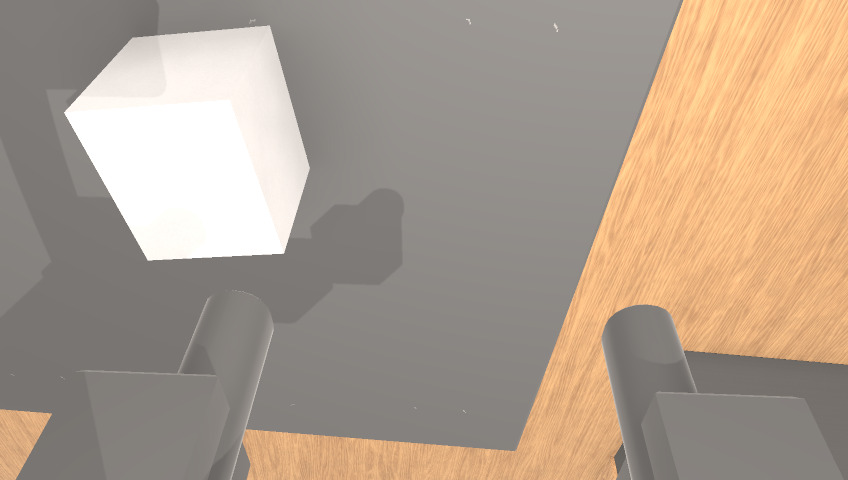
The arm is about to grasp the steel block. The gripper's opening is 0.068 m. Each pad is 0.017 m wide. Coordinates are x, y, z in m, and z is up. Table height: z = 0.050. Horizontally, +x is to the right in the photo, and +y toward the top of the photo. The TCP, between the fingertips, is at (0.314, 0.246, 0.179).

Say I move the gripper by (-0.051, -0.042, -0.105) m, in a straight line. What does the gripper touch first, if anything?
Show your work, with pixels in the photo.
Path of the gripper's tip: (436, 322) to (308, 177)
Height above the table: 0.129 m to 0.025 m
After 0.091 m, a finger hits the steel block at (197, 180).
Answer: The steel block

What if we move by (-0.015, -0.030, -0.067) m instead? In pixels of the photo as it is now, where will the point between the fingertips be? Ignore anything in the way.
(392, 220)

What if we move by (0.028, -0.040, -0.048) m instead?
(528, 289)
